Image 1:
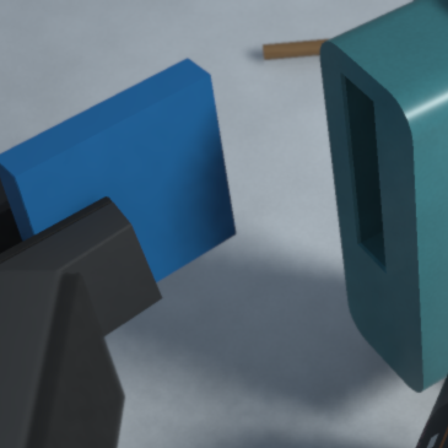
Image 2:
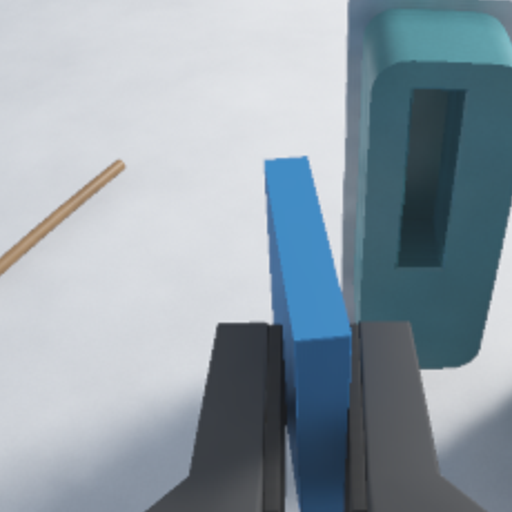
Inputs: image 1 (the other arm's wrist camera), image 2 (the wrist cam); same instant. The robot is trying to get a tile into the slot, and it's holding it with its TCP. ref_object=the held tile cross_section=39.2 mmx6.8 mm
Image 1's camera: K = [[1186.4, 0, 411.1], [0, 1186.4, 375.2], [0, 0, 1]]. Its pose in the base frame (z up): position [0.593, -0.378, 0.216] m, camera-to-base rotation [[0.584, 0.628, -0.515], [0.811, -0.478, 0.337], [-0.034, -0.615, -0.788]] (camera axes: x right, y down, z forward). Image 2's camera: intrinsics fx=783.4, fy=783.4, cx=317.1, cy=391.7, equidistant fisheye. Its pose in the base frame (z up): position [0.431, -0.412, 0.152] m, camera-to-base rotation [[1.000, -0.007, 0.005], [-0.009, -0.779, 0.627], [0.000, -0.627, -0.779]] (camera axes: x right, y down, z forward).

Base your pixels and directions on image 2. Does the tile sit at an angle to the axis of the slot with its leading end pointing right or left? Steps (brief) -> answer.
Leading end at (288, 255)
30 mm back along its center line: (312, 386)
If it were straight, that would be at (285, 393)
The difference has a component of 27.8 px right
At about 6.94 px/mm, that's 27.8 / 6.94 = 4.0 mm
Its back end leans asin(4.0 / 30) = 8° that way, so its leading end points left
Answer: Left
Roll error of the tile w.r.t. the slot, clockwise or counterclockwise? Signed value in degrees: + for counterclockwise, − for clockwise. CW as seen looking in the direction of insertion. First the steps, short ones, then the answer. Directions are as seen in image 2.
Across its leading end, its midline runs from (268, 257) to (308, 253)
Matched to the slot, that would run from (268, 257) to (308, 253)
So it's rolled about 0°
Answer: 0
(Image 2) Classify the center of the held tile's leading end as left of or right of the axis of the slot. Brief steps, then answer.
Leading end at (288, 255), slot at (429, 187)
Gap along the axis ≈ 17.6 mm
Pushed straight in, it lands at (290, 193)
Its miss has a component of 139.6 px left
Scale that way ≈ 5.39 px/mm
Offset = 139.6 / 5.39 = 25.9 mm
Answer: Left
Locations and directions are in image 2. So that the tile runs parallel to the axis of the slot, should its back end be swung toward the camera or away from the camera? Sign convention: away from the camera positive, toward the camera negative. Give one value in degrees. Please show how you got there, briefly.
If it were straight, the tile would be seen about 41° from end-on
It's seen about 39° from end-on
Its back end leans 41 - 39 = 2° toward the camera, so its leading end points away from the camera
Answer: 2
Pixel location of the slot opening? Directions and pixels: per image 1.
(364, 179)
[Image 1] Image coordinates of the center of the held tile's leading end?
(214, 150)
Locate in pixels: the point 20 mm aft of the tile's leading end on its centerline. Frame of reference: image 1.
(127, 199)
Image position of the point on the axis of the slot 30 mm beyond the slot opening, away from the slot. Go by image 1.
(224, 251)
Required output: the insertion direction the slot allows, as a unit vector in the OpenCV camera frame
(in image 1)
[0.81, -0.48, 0.34]
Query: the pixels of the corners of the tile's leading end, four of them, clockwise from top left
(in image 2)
(263, 158), (307, 155), (309, 334), (273, 338)
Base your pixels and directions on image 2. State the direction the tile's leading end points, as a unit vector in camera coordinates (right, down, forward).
[-0.14, -0.75, 0.65]
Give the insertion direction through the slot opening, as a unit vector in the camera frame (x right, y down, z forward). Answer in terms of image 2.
[-0.01, -0.78, 0.63]
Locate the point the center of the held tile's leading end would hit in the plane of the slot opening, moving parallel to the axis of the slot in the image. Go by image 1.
(291, 114)
